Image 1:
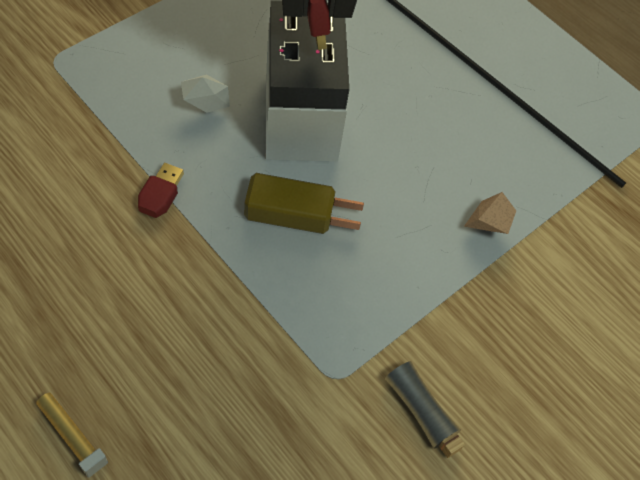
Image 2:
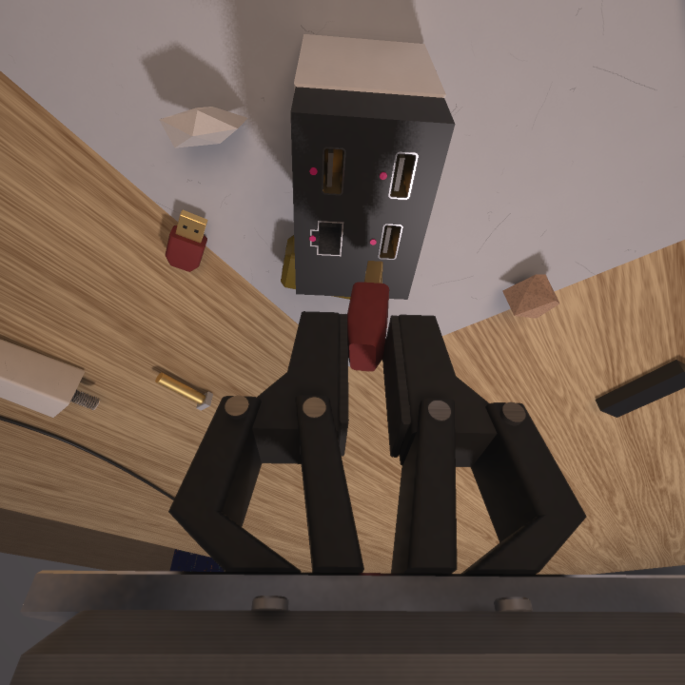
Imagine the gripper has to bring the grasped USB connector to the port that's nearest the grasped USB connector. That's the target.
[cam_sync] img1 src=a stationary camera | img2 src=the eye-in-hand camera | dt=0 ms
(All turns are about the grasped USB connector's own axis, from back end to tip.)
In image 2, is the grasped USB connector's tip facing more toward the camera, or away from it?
away

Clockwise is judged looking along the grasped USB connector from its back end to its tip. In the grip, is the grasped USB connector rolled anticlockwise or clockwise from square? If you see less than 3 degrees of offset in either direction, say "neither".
anticlockwise
